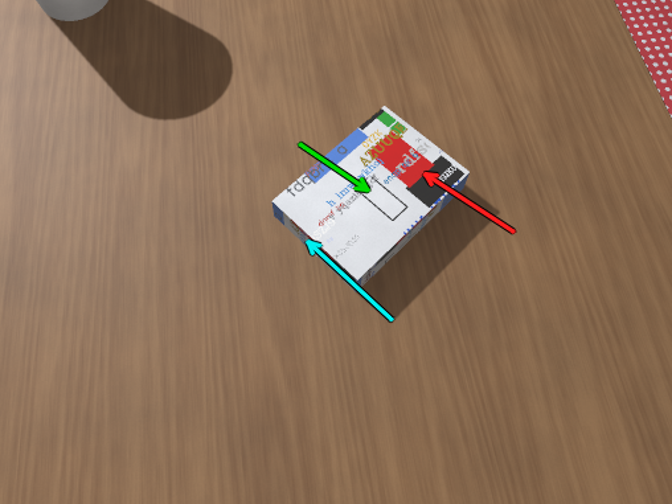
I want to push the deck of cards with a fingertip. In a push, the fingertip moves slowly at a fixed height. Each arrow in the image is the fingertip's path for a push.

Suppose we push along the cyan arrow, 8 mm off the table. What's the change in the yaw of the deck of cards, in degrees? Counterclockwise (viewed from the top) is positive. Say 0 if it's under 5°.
-38
